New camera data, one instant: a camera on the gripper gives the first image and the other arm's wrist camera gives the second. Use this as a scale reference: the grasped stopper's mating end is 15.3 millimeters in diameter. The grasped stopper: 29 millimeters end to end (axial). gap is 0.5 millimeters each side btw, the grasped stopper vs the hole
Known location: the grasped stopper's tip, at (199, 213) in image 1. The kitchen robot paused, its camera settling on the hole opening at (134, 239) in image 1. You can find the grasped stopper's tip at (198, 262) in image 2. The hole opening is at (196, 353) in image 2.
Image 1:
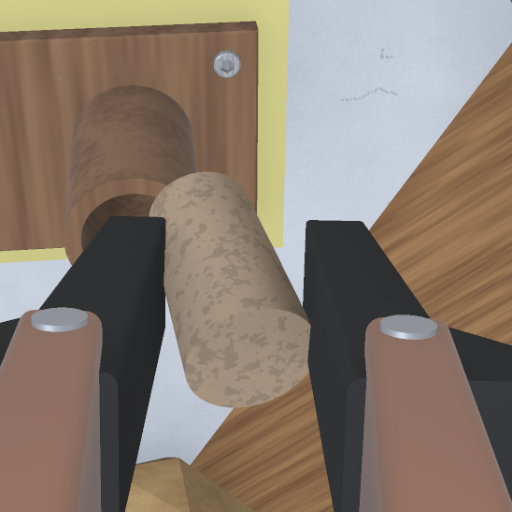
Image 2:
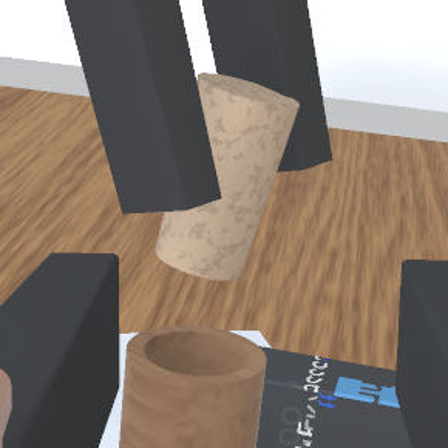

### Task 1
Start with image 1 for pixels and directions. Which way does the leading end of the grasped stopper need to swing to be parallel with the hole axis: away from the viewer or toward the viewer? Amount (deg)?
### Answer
Away, 6°
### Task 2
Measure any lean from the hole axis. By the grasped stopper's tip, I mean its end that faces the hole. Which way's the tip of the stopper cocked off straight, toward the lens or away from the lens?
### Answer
Toward
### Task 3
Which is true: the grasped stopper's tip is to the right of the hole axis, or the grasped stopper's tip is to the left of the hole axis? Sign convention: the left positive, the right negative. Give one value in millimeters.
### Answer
-9.6
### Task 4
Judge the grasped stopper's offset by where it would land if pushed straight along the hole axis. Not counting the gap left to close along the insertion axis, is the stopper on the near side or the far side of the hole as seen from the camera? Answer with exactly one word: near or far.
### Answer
near
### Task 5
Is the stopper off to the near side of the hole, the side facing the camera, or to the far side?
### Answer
near
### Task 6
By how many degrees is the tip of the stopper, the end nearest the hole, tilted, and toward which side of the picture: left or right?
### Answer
9° to the left
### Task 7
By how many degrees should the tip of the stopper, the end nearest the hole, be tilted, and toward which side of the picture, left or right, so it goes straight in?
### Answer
9° to the right
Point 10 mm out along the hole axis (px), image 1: (135, 278)
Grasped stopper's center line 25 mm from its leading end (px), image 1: (244, 338)
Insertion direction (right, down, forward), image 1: [-0.08, -0.55, 0.83]
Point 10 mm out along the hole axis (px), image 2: (202, 292)
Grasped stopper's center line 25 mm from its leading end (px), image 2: (242, 113)
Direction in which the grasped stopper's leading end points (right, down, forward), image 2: [-0.28, 0.91, 0.30]
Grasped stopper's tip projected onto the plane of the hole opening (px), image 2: (192, 317)
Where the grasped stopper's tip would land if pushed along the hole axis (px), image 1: (195, 179)
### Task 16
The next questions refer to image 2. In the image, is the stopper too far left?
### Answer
Yes
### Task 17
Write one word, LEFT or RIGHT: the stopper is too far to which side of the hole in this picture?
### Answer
LEFT
